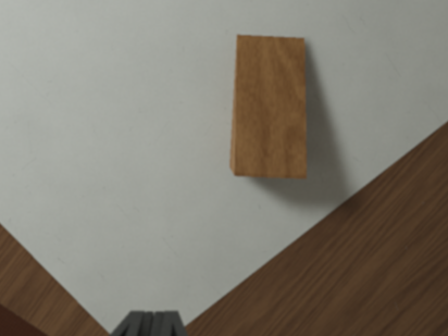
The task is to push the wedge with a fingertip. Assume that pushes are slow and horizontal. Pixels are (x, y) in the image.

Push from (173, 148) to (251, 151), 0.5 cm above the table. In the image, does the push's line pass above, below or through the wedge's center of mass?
Below it

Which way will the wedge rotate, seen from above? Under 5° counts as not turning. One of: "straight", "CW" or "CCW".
CCW
